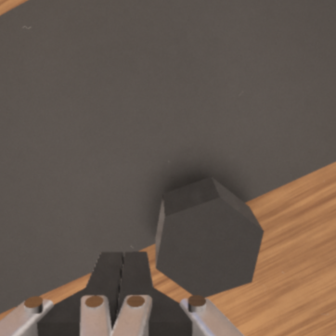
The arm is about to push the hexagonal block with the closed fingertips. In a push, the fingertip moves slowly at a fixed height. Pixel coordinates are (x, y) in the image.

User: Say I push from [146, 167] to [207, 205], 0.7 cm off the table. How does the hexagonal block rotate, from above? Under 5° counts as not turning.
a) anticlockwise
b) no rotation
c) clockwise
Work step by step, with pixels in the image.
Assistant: In the image, it goes mostly right.
The center of mass is at [205, 235]. Projected to the push's height, it's at [202, 227].
The push's line passes above the center of mass.
Pushing right, above the center of mass, turns it clockwise.
Answer: c
